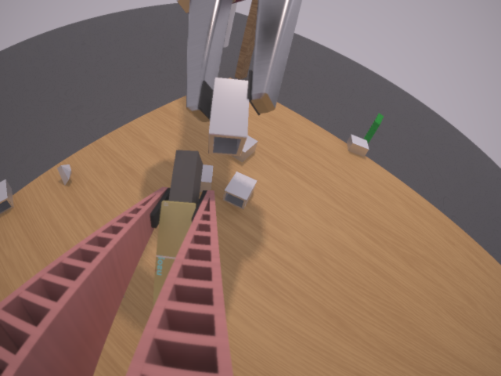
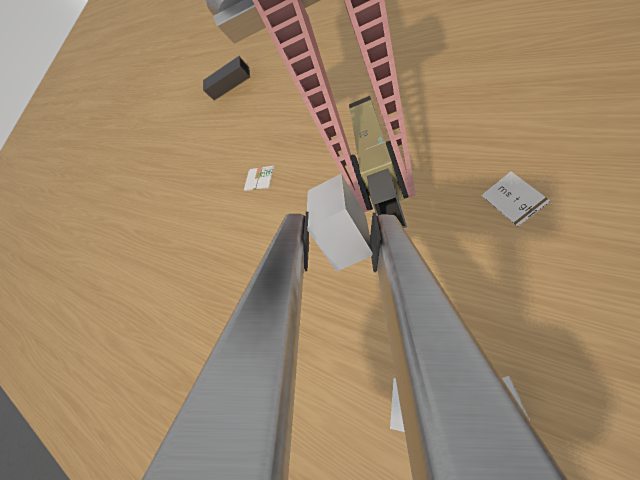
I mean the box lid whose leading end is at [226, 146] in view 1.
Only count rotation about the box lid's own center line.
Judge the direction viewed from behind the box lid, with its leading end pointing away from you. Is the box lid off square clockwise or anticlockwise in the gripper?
Anticlockwise

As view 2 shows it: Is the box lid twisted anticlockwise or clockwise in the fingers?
Anticlockwise

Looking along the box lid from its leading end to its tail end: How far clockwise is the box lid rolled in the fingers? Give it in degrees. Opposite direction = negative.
30

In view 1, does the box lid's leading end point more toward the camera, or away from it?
Toward

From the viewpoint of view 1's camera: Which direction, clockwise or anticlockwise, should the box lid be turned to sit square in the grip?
Anticlockwise
